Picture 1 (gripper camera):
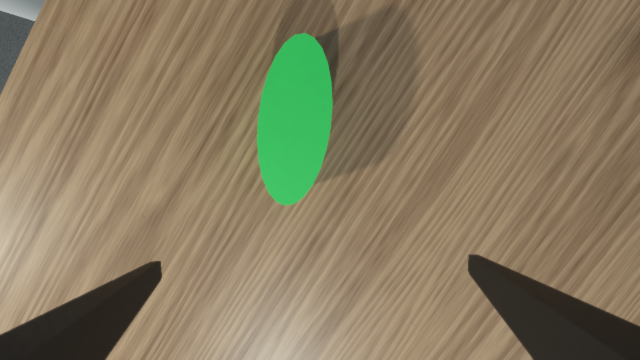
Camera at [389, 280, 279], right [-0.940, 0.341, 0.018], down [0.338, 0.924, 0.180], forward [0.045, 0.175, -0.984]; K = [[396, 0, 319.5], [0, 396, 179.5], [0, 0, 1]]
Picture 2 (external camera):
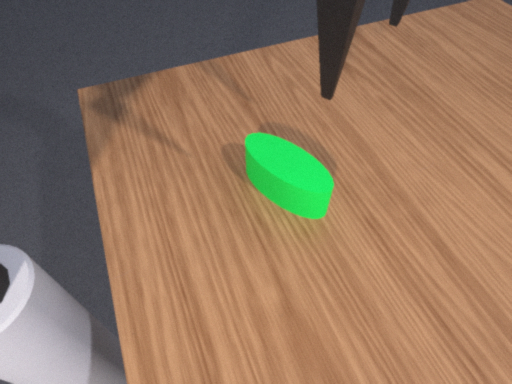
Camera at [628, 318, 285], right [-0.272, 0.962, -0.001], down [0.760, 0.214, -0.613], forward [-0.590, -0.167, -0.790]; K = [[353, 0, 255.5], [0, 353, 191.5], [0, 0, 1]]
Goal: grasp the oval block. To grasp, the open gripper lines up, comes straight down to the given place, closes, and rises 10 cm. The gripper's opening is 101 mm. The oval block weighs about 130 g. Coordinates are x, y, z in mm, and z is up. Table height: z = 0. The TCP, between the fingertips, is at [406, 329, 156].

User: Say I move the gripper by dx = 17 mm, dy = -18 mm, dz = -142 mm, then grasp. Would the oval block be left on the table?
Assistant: No.

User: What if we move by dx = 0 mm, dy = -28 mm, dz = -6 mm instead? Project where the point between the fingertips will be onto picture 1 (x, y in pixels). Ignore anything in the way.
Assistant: [286, 183]

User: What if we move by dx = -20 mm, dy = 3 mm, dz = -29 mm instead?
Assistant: [364, 226]

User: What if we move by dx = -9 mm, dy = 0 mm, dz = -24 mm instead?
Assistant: [336, 233]

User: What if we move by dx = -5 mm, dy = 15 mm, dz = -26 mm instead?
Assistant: [339, 270]

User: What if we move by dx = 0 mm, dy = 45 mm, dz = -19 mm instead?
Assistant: [354, 348]

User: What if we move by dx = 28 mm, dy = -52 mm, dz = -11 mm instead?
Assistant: [185, 142]
